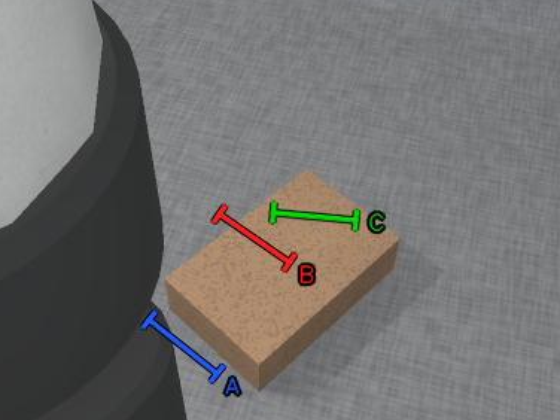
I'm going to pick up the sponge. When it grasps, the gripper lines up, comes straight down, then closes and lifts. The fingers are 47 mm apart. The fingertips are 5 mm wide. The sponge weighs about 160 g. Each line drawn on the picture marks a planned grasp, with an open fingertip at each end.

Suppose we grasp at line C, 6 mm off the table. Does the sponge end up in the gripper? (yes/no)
no
